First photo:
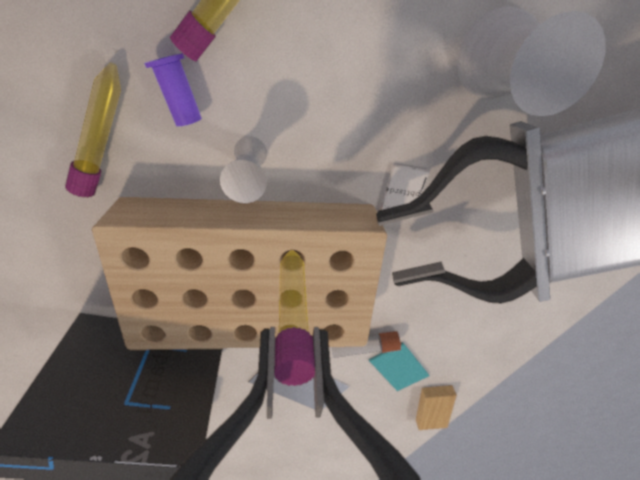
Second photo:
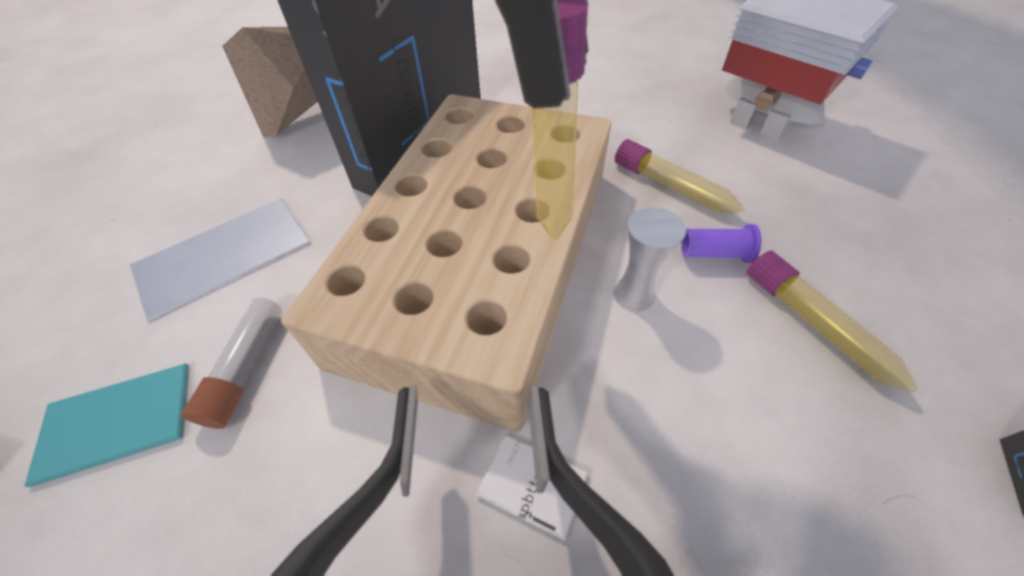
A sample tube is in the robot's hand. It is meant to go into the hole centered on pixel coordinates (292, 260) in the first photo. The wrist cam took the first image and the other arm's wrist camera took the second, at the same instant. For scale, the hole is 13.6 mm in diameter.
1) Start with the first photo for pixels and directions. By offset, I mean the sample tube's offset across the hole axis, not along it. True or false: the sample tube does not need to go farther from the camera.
False

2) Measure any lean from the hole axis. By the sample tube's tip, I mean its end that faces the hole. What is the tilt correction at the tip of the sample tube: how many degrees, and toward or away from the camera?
3° away from the camera

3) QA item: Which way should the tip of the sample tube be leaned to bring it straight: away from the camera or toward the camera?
The tip should be leaned 3° away from the camera.
